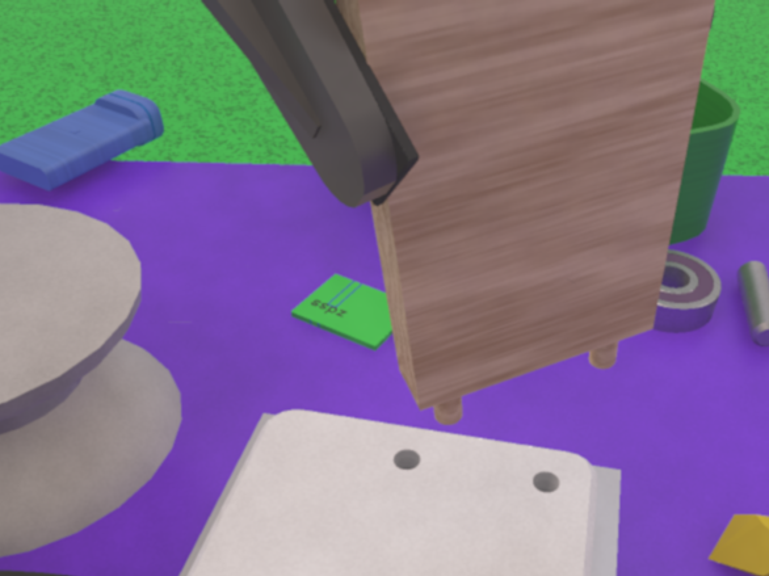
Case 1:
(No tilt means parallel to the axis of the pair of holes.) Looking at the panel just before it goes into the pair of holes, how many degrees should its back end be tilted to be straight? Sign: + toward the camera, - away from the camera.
-5°
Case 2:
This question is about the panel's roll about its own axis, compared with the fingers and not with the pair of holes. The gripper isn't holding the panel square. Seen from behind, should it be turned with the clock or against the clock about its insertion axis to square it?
It should be turned against the clock.
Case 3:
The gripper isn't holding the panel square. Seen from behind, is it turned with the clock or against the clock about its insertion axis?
It's turned with the clock.
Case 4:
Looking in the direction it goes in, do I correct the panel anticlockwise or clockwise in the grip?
anticlockwise
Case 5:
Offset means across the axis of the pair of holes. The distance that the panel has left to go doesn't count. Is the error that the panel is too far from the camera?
No
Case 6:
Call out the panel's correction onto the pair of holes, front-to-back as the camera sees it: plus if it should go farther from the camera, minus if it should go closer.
+6.3 mm
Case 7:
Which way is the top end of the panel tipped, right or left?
It's tipped left.
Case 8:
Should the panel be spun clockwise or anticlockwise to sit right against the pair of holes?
clockwise
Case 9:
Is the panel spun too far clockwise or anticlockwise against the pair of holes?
anticlockwise
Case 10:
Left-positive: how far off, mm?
-7.8 mm
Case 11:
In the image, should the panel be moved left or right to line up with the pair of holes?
Left
